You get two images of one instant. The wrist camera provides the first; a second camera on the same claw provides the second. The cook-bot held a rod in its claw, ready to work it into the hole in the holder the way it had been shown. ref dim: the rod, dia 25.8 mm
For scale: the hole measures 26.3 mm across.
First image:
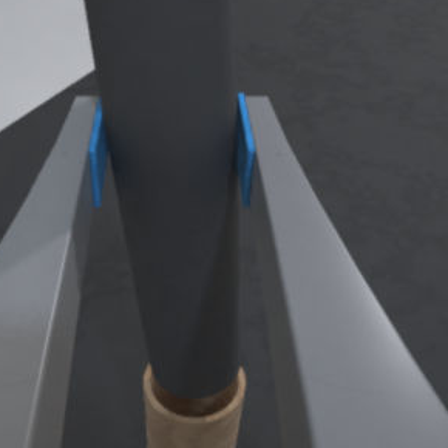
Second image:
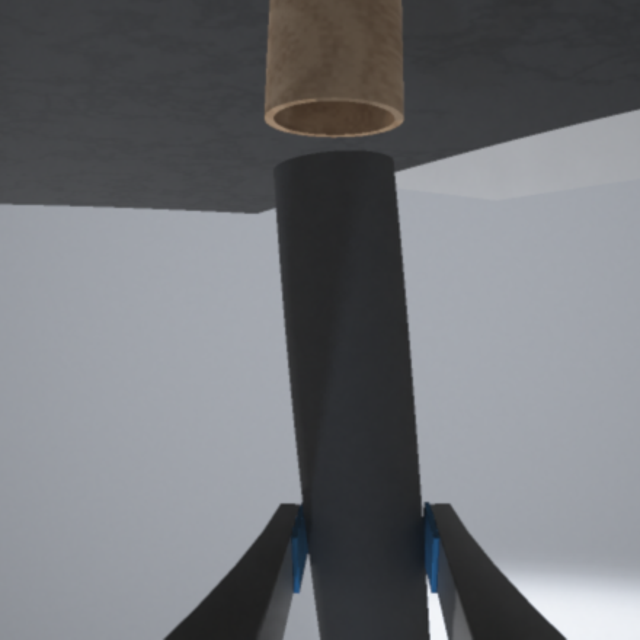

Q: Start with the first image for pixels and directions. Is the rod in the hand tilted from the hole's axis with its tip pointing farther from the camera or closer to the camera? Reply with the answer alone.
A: farther
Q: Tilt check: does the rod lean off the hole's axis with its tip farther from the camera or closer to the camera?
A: farther
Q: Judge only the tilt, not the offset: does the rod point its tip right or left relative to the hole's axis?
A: right
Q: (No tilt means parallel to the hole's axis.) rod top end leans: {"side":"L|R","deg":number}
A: {"side":"L","deg":4.7}
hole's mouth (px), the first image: (194, 380)
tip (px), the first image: (195, 360)
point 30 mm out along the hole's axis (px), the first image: (197, 319)
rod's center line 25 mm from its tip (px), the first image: (190, 308)
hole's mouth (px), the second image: (334, 119)
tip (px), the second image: (333, 166)
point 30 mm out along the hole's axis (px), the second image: (333, 257)
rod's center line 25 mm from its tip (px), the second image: (343, 283)
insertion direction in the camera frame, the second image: [0.00, -1.00, 0.00]
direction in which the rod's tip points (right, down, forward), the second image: [-0.08, -1.00, 0.03]
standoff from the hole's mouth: 10.5 mm
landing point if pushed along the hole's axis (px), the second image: (334, 119)
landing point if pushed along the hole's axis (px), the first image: (194, 380)
